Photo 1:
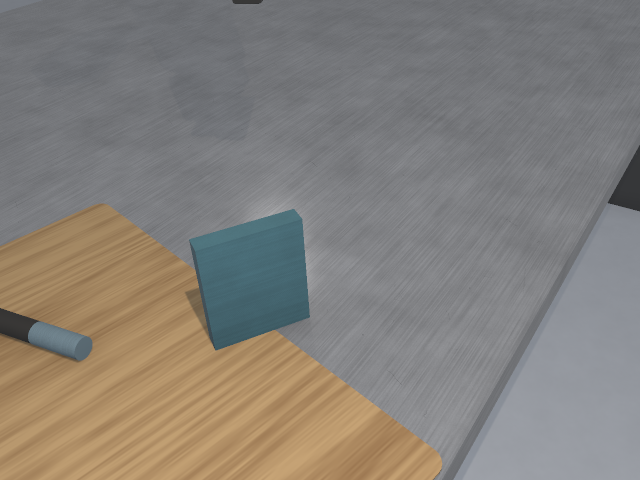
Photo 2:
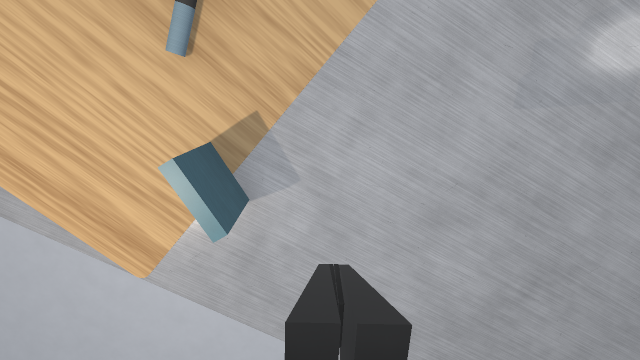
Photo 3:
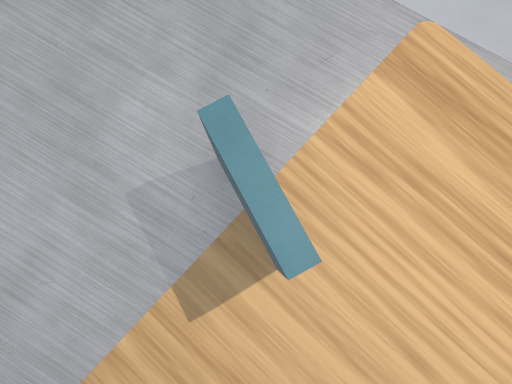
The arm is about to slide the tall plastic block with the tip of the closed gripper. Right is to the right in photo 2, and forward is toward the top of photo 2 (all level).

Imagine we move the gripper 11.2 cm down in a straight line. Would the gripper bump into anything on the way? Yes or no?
No
